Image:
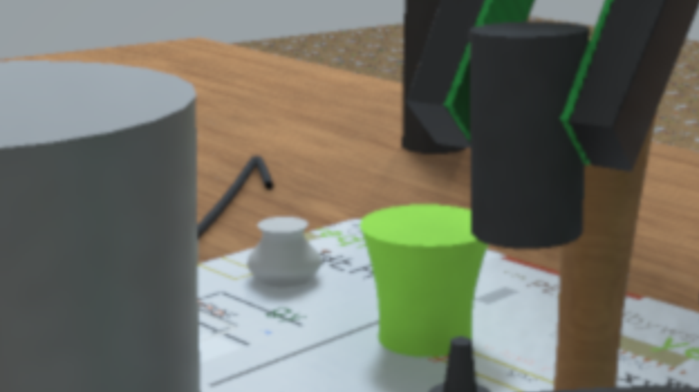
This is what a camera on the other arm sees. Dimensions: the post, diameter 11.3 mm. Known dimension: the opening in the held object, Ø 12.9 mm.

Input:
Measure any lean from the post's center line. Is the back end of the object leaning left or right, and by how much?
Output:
Left, 2°

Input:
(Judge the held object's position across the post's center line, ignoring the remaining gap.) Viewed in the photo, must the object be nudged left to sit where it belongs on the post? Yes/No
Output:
Yes

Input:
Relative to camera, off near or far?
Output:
Near
